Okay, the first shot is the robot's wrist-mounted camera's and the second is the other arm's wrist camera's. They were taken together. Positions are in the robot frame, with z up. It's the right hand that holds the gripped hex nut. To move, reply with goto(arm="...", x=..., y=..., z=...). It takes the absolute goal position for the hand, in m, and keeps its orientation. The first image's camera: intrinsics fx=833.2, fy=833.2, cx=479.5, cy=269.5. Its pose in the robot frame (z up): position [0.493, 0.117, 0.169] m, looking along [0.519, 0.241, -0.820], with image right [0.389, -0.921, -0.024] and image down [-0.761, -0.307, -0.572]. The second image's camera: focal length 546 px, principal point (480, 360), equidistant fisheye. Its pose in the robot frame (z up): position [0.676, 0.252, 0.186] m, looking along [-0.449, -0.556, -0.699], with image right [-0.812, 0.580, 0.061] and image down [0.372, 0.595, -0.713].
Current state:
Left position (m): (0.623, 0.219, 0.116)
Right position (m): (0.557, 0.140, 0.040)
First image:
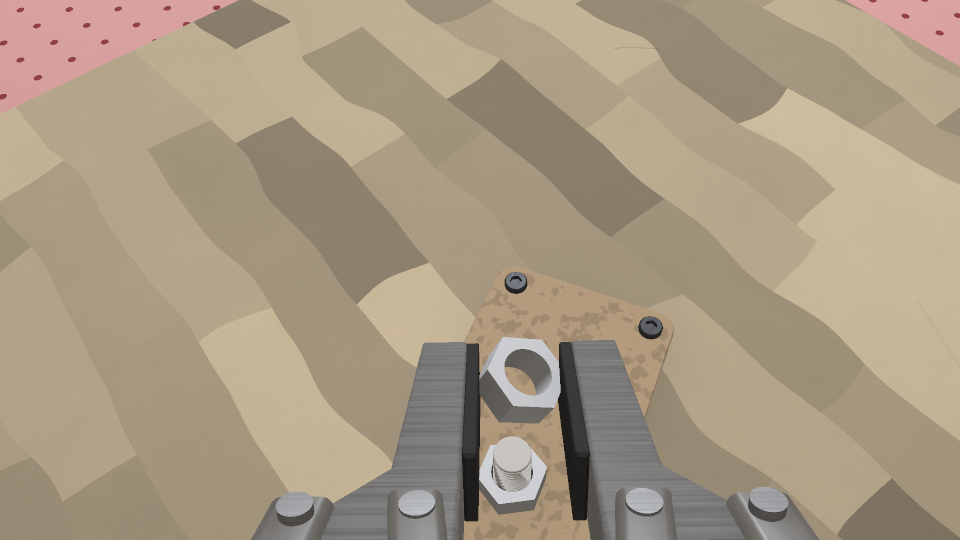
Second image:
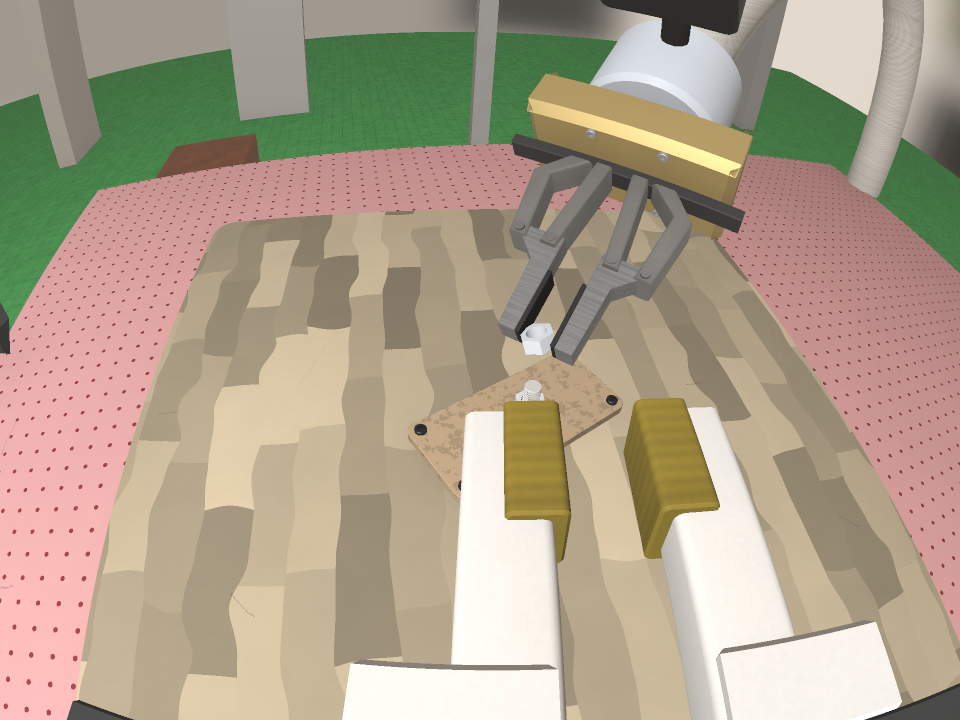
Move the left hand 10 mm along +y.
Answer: goto(arm="left", x=0.623, y=0.229, z=0.116)
